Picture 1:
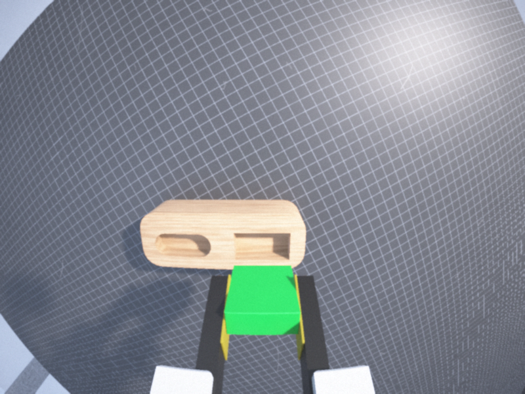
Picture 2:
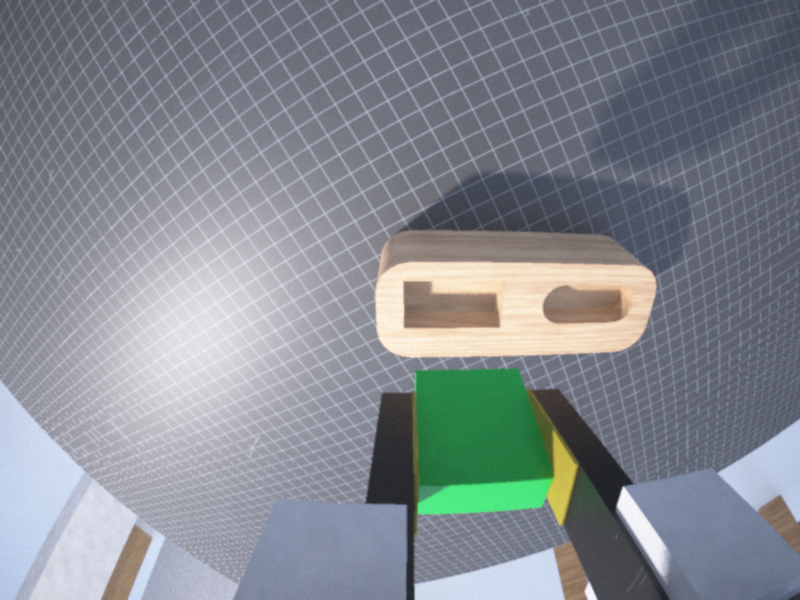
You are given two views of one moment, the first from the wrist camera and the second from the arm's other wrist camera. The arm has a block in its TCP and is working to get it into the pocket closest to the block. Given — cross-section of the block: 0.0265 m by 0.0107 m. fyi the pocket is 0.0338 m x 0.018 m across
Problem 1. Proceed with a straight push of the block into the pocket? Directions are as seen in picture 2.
Yes. It's lined up and straight, so slide it straight in.

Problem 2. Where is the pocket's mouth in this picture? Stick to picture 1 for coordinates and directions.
[262, 247]

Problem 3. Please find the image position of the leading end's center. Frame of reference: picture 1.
[262, 275]

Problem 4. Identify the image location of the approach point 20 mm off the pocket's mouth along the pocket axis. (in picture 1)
[262, 262]

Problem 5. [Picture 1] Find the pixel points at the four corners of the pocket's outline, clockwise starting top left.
[233, 233], [290, 233], [289, 260], [234, 260]

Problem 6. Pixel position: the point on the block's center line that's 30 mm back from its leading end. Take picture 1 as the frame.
[262, 315]

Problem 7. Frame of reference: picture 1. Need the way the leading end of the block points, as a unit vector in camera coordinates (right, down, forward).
[0.00, -0.24, 0.97]

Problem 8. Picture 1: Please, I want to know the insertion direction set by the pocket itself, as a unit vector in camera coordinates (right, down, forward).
[0.00, -0.24, 0.97]

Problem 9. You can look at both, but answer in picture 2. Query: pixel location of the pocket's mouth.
[453, 305]

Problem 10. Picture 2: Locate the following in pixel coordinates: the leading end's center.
[465, 384]

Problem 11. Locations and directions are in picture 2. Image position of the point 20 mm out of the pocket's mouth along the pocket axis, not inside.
[460, 338]

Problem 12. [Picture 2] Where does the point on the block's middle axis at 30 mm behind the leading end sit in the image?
[481, 477]

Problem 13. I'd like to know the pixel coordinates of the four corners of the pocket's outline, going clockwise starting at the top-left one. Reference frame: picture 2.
[403, 281], [506, 281], [500, 327], [403, 328]

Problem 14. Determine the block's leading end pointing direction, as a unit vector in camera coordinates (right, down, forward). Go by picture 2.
[0.02, -0.47, 0.88]

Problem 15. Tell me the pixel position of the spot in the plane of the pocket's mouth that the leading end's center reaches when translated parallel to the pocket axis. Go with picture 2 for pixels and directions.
[452, 312]

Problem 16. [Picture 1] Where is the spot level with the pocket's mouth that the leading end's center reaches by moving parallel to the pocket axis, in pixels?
[262, 243]

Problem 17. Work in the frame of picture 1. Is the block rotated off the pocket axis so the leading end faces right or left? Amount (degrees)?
0°
